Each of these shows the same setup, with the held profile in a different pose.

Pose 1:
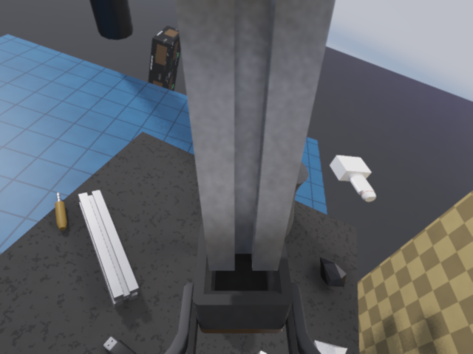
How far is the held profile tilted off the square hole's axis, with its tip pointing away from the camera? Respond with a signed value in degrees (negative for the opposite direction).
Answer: 0.0
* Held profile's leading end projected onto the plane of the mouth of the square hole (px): (242, 259)
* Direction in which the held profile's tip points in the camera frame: [0.00, 0.71, 0.70]

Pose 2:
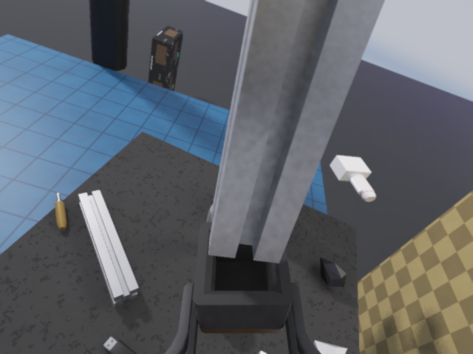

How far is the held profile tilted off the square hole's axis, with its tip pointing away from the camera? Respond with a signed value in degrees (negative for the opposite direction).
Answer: -11.5
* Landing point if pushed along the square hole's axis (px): (241, 259)
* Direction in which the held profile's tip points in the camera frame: [-0.18, 0.82, 0.54]

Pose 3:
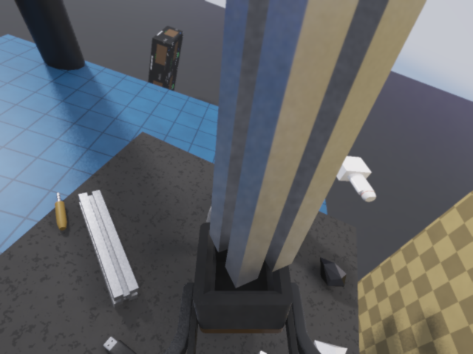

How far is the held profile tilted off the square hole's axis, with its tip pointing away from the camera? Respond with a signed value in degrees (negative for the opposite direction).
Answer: 1.5
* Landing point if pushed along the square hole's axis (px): (248, 258)
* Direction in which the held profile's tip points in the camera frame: [-0.10, 0.69, 0.72]

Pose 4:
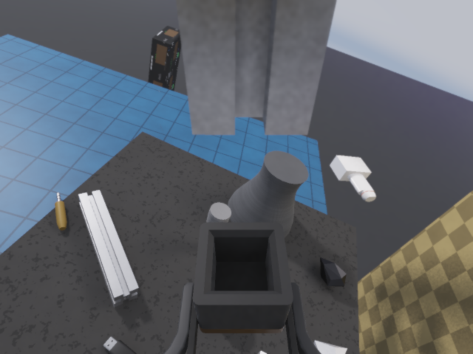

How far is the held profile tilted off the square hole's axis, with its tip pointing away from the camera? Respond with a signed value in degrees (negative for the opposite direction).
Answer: 0.1
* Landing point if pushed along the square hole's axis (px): (242, 259)
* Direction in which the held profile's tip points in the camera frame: [0.00, 0.71, 0.70]

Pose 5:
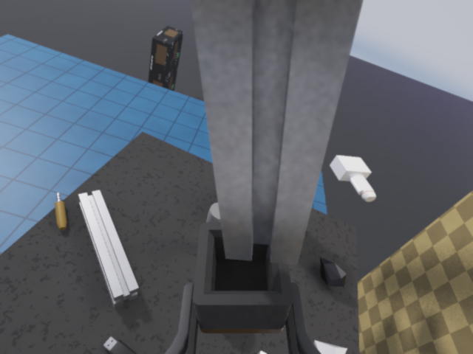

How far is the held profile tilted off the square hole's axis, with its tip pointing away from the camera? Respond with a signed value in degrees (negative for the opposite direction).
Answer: 2.6
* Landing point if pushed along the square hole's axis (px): (259, 259)
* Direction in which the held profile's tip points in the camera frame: [0.04, 0.68, 0.73]
